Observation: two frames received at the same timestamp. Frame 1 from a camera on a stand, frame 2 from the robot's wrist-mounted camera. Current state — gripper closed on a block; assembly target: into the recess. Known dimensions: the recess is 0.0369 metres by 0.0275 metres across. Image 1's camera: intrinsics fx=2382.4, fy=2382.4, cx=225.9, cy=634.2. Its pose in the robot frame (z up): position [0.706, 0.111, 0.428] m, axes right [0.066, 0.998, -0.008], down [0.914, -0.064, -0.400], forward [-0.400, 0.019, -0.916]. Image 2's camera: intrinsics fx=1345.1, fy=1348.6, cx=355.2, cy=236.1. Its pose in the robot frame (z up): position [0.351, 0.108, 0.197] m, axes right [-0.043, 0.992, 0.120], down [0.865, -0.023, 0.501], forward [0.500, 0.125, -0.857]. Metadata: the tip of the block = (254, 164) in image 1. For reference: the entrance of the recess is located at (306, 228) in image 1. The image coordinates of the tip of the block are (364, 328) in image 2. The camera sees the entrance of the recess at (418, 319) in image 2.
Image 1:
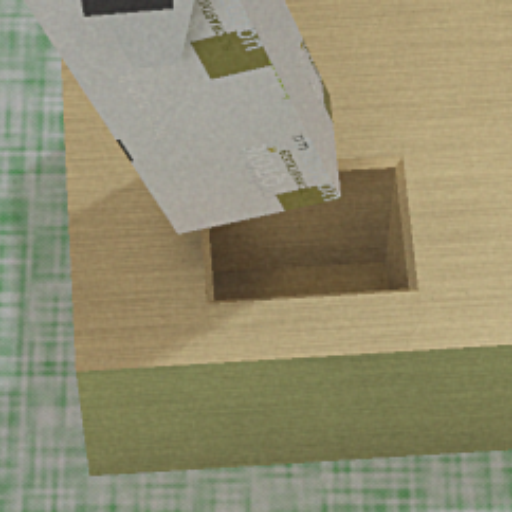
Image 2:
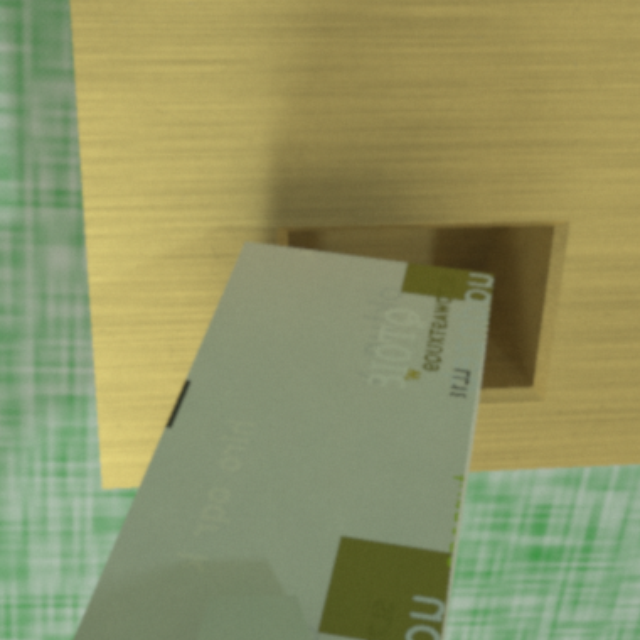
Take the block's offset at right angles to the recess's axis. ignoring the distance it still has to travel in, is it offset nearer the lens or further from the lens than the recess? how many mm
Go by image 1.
further from the lens, 6.0 mm
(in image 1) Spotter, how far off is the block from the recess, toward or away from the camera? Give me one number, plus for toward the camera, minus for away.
-6.0 mm
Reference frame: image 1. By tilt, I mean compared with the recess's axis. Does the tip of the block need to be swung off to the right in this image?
No.
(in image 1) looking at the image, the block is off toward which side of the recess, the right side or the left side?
the left side
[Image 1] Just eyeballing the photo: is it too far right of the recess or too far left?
It's too far left.
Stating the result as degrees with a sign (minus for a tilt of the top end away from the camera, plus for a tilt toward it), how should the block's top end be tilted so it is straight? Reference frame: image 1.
-5°
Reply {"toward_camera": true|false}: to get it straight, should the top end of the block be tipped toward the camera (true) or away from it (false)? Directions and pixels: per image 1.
{"toward_camera": false}
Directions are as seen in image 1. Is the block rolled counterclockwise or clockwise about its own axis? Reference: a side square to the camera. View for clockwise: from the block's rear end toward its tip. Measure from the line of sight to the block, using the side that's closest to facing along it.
Clockwise
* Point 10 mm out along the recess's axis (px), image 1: (307, 198)
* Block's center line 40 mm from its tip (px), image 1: (190, 51)
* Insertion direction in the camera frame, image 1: [0.01, 0.40, 0.92]
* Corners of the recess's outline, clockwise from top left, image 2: (289, 237), (557, 230), (535, 393), (285, 403)
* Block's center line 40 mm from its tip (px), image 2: (302, 556)
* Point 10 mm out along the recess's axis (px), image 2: (430, 360)
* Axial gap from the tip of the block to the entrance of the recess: 12.0 mm
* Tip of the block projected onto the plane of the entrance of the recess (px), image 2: (353, 279)
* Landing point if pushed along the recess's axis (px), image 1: (253, 201)
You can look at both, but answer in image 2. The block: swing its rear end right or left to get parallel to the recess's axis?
Right
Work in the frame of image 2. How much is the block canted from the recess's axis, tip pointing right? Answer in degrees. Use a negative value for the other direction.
17
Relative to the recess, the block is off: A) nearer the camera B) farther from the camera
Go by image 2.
A
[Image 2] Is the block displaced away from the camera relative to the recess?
No
